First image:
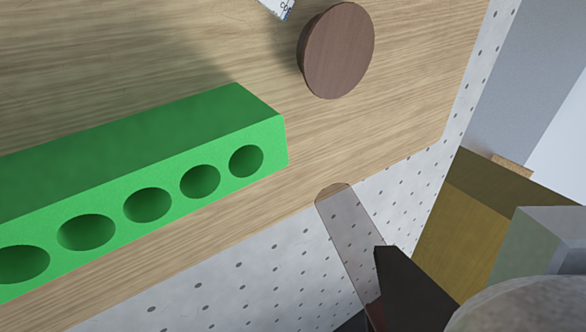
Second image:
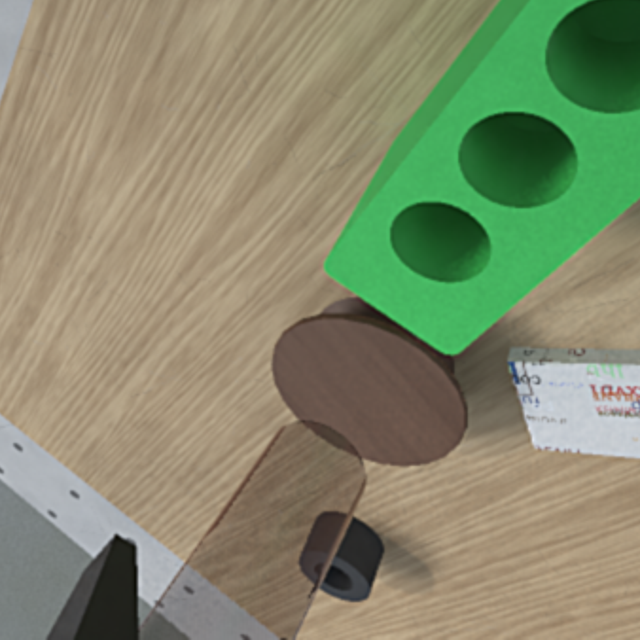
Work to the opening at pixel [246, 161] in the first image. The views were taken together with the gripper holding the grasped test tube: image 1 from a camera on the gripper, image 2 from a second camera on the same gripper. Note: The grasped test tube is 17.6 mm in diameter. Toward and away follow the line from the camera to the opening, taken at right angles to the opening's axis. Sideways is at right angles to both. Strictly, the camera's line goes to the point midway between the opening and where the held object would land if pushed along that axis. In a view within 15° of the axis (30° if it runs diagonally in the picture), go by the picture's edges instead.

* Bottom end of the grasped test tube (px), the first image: (332, 195)
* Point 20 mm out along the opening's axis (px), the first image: (265, 182)
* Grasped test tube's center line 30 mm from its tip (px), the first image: (366, 257)
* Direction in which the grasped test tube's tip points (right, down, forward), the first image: [-0.33, -0.69, 0.64]
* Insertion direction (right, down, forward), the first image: [-0.55, -0.50, 0.66]
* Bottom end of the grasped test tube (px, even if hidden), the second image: (318, 463)
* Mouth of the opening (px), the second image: (439, 243)
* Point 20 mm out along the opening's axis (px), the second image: (413, 307)
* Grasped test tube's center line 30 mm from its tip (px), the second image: (247, 584)
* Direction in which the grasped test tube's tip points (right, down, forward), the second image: [0.47, -0.27, 0.84]
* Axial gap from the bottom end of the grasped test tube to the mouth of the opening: 46 mm
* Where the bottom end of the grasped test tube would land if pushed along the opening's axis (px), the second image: (392, 296)
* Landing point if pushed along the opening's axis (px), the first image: (278, 146)
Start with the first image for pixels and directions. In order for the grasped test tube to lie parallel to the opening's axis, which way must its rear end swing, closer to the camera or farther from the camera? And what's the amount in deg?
0 degrees
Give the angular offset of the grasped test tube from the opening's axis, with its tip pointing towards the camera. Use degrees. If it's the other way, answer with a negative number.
0
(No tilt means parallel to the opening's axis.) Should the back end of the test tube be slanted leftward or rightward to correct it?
It should be slanted rightward.
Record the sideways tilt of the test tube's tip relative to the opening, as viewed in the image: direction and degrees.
Right, 17°
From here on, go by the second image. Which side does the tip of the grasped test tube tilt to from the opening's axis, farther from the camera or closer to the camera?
Farther
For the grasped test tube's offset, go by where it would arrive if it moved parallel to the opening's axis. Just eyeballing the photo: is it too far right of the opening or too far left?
It's too far left.
